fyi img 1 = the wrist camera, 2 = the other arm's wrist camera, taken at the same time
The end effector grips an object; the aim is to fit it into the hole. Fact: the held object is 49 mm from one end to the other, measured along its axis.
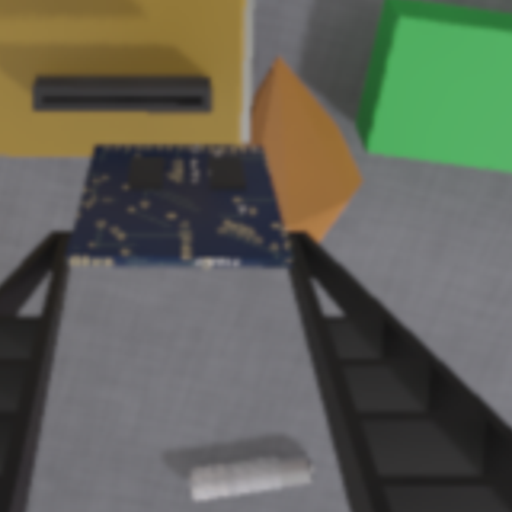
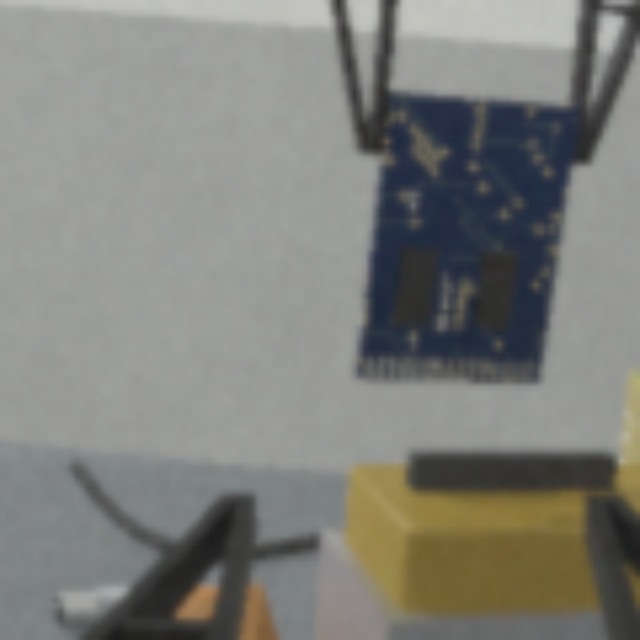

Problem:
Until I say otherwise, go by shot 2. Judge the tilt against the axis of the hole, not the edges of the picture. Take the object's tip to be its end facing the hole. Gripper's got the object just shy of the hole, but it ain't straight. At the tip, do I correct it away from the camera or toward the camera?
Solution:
Toward
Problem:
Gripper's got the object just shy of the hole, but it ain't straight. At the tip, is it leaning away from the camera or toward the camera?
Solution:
Away
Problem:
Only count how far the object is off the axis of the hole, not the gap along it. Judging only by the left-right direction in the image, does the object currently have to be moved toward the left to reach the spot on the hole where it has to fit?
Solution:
No
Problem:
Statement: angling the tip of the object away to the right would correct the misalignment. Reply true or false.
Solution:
true
